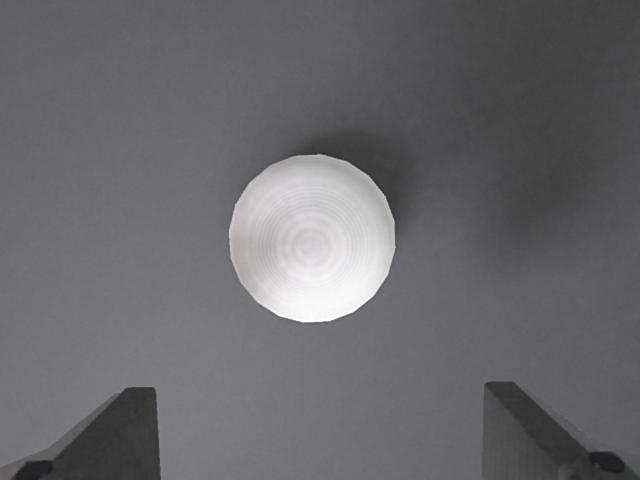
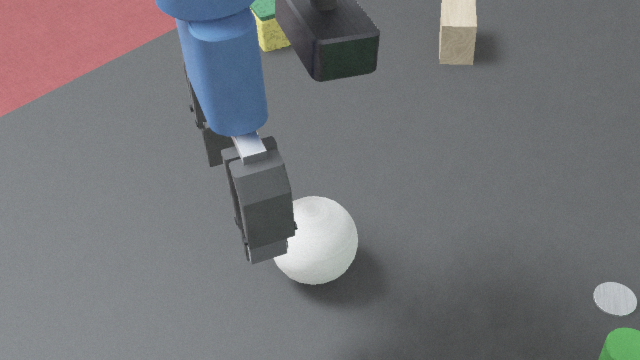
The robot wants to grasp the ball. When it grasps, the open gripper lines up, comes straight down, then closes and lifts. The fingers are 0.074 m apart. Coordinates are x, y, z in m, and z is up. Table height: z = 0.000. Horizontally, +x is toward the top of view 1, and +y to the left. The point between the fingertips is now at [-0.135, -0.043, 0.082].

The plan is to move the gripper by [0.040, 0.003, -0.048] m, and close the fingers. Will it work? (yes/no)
yes

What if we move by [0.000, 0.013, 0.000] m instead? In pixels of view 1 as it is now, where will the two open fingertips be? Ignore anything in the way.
[100, 435] and [423, 430]

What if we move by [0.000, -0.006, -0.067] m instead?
[238, 338] and [429, 335]
